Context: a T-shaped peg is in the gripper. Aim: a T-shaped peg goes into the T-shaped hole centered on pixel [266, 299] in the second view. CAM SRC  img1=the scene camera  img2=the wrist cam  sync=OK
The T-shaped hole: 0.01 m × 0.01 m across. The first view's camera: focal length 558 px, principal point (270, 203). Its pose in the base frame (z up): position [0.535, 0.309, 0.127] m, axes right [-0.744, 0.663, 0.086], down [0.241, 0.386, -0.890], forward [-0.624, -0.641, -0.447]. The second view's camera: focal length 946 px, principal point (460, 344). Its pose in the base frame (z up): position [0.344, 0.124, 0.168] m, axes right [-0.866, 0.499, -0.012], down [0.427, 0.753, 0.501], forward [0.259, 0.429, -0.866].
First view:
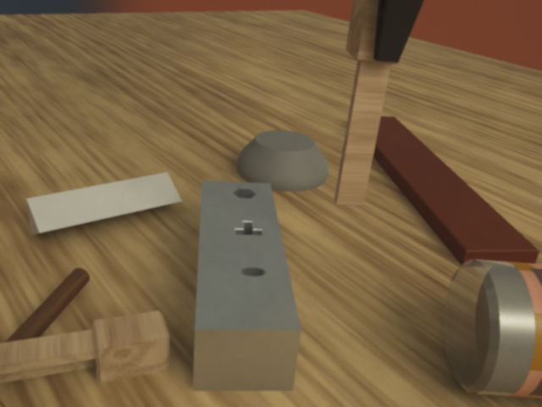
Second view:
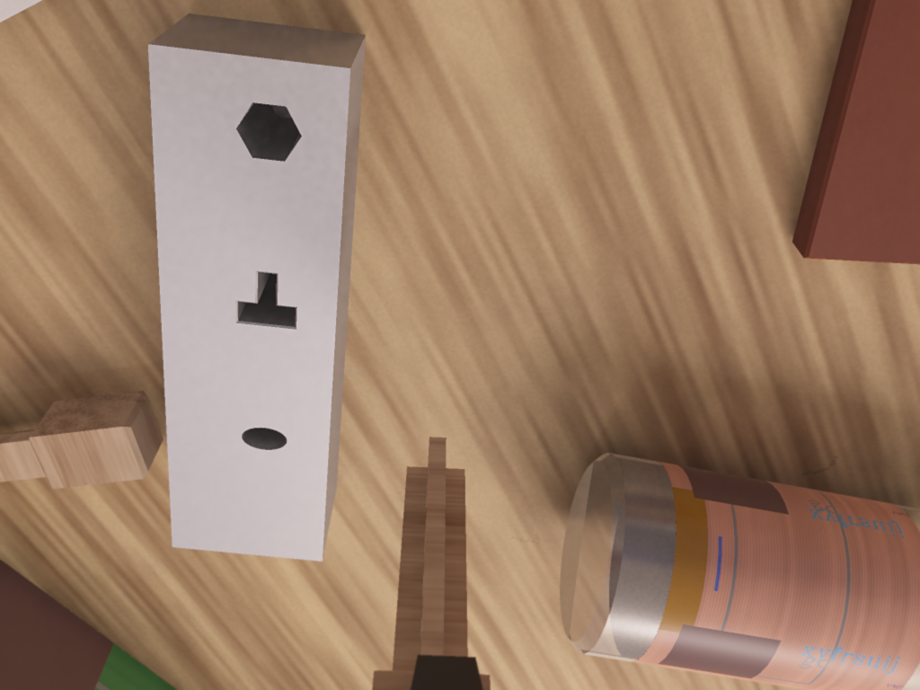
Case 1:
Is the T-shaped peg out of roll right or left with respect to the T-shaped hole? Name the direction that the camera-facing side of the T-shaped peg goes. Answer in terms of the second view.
left

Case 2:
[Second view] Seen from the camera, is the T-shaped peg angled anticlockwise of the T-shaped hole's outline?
Yes

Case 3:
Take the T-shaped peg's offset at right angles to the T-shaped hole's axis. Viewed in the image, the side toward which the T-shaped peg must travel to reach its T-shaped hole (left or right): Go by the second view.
Left

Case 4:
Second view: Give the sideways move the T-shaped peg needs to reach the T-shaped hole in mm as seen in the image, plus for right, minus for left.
-33.2 mm

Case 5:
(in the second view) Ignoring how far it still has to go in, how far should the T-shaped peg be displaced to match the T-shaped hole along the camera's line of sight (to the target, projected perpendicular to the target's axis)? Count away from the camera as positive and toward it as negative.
-11.0 mm
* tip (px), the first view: (346, 199)
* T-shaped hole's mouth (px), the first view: (248, 227)
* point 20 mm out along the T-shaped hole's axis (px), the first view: (252, 179)
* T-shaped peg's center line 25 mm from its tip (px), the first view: (358, 130)
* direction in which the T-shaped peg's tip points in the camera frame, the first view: [-0.10, 0.89, 0.44]
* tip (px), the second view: (436, 459)
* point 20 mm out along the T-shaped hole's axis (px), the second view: (241, 359)
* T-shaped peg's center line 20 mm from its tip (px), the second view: (434, 543)
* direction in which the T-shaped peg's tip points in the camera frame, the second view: [0.00, -0.50, 0.87]
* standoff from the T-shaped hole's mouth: 20.7 mm
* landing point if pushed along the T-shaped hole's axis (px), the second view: (440, 390)
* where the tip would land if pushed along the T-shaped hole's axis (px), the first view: (337, 250)

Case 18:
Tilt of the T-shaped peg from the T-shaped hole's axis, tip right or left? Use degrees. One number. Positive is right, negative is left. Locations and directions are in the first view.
-1

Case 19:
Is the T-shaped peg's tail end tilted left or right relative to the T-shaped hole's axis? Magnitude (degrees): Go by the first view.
1 deg right
